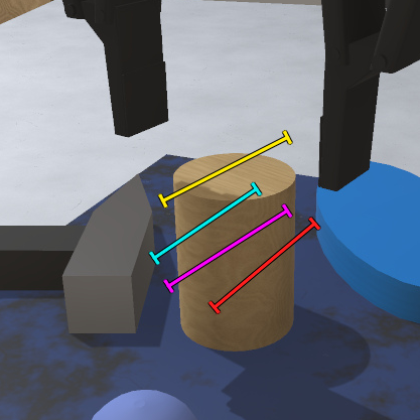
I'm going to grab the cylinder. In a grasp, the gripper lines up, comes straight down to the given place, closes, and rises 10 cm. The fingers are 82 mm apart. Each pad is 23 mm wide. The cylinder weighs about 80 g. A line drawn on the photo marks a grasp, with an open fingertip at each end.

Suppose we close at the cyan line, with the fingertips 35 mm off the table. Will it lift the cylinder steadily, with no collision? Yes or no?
No
